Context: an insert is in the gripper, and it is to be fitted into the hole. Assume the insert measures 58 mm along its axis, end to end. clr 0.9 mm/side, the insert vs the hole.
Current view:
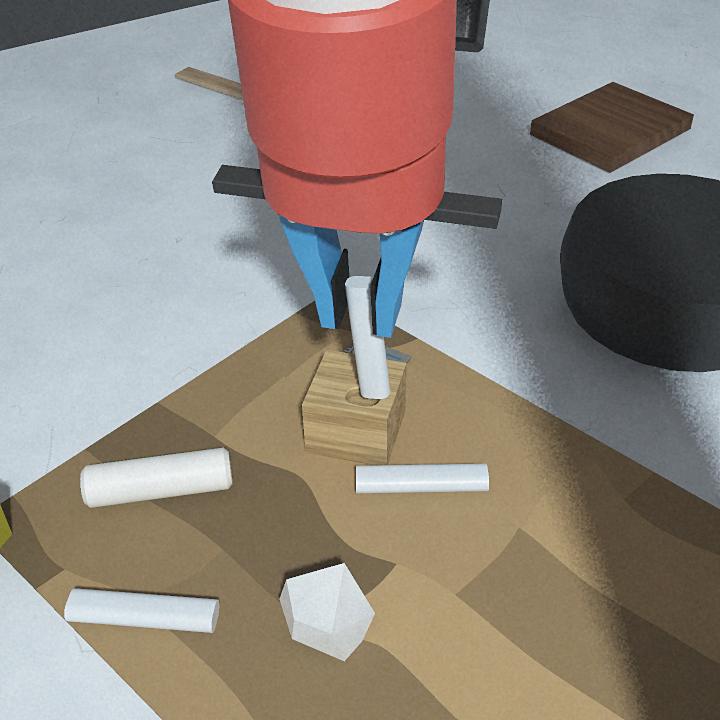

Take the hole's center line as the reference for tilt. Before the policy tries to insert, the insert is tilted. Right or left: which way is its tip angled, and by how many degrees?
Right, 6 degrees
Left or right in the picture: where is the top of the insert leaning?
Left
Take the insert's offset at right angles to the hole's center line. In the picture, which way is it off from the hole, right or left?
right
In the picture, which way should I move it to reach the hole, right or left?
left
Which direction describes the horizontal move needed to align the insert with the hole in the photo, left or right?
Left
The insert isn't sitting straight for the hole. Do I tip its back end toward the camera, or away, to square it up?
Toward
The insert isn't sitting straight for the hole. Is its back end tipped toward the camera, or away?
Away
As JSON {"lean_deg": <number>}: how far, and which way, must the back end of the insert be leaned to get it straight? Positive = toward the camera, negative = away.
{"lean_deg": 4}
